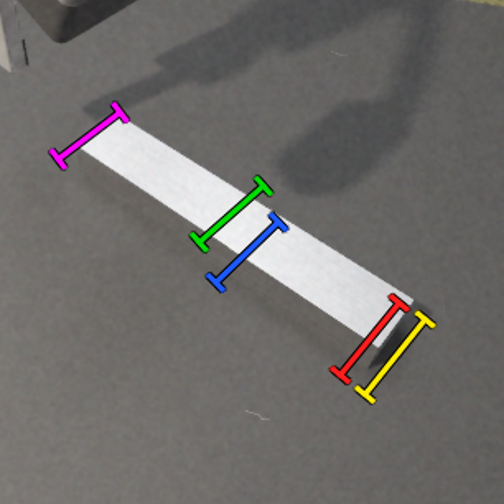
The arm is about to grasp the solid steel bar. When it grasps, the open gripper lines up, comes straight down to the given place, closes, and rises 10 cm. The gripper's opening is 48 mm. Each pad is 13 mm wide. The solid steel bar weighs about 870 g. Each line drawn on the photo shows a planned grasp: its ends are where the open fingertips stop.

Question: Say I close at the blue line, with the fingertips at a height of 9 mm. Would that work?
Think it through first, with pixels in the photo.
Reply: Open fingertips: (215, 282) and (278, 222)
Way in: clear.
The fingers overlap it by 12 mm from their tips.
Width at the pads: 30 mm
Once gripped, the pads press on it head-on.
Weight: about 870 g
Center of mass: (228, 228), 15 mm horizontally from the middle of where it's gripped
The pads can hold that.
Answer: Yes.
